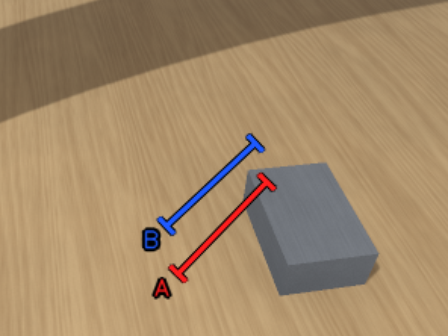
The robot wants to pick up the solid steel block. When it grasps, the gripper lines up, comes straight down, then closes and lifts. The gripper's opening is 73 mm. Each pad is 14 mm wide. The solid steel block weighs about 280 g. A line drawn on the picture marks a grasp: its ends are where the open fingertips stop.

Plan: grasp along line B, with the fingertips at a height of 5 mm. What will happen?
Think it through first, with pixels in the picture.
Open fingertips: (166, 226) and (255, 143)
Way in: clear.
Between the pads: nothing. They close 8 mm to the side of it.
Answer: The fingers miss it, and close on air.
